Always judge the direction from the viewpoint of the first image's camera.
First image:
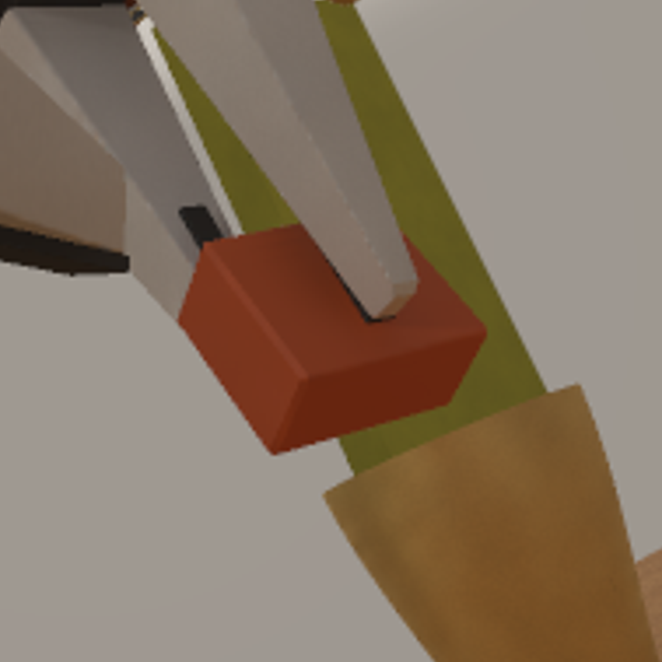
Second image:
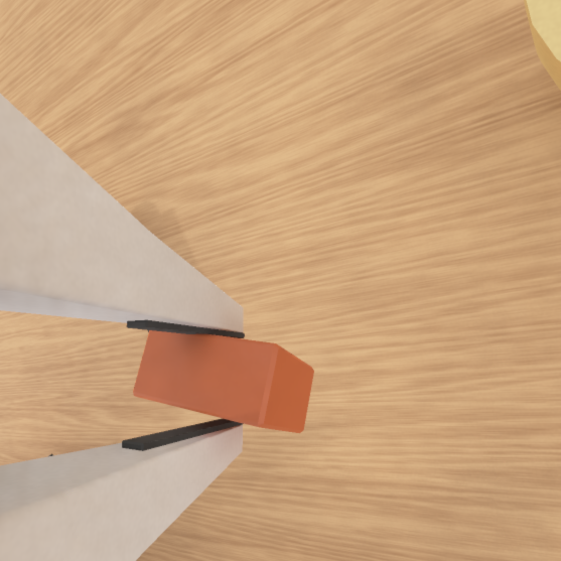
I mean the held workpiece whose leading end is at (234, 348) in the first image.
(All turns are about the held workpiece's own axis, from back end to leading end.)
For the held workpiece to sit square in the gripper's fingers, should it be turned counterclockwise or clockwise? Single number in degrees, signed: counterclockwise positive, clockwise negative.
-11
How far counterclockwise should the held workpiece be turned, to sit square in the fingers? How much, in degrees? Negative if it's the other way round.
-11
